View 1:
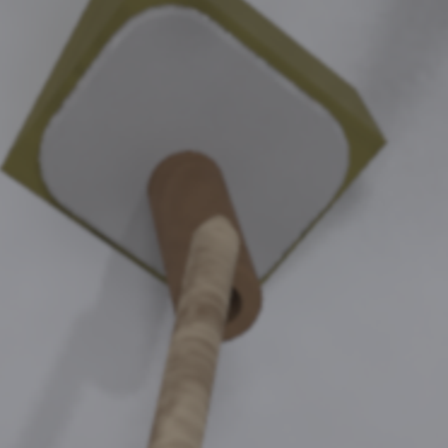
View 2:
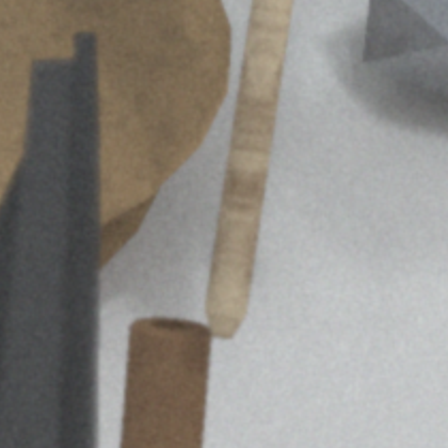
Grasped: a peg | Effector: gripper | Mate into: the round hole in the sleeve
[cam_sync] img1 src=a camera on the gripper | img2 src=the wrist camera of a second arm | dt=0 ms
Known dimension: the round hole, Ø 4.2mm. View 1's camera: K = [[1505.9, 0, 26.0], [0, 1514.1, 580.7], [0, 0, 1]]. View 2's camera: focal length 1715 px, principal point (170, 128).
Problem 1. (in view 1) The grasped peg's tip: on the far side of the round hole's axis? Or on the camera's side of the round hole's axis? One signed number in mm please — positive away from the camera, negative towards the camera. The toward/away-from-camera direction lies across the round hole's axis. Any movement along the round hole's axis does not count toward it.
-7.6
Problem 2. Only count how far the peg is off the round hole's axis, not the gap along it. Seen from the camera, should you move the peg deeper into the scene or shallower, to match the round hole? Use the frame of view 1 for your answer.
Deeper
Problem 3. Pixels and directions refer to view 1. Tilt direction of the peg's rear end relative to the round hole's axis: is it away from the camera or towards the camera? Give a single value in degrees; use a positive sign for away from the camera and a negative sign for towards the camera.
7
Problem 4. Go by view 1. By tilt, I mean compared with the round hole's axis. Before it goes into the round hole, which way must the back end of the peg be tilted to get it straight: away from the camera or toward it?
The back end must be tilted 7° toward the camera.
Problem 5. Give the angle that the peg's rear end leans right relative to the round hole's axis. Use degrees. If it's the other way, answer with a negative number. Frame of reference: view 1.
-16
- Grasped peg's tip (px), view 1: (219, 225)
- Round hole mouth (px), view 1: (218, 305)
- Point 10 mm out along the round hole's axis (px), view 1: (233, 358)
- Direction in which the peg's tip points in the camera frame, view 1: [0.20, -0.74, 0.65]
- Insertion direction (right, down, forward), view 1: [-0.03, -0.60, 0.80]
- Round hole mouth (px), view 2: (171, 324)
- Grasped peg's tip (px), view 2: (221, 337)
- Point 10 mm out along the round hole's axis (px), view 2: (179, 223)
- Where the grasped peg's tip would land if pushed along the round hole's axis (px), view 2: (221, 342)
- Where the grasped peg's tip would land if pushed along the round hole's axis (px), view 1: (218, 223)
